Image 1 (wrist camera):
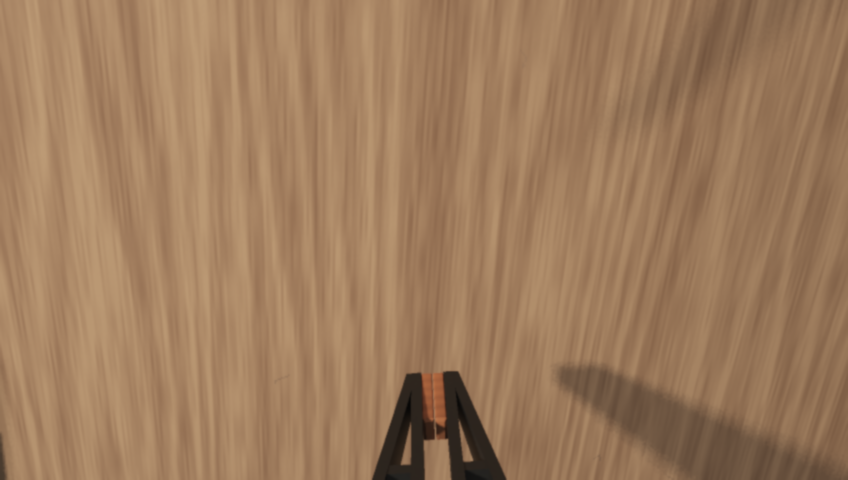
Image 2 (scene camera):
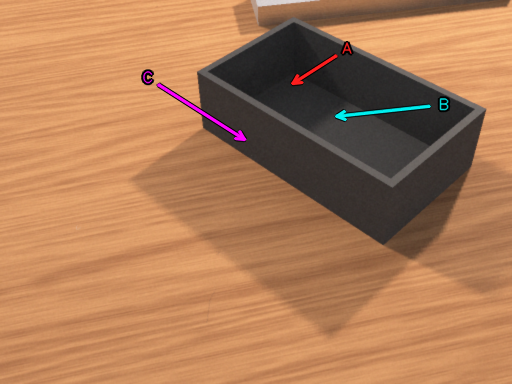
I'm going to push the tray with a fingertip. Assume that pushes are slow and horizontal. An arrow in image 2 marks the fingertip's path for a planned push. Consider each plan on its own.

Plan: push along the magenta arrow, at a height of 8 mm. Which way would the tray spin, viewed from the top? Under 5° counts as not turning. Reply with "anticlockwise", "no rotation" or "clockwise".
anticlockwise

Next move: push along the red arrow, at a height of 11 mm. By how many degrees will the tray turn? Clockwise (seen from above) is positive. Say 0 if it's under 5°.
-16
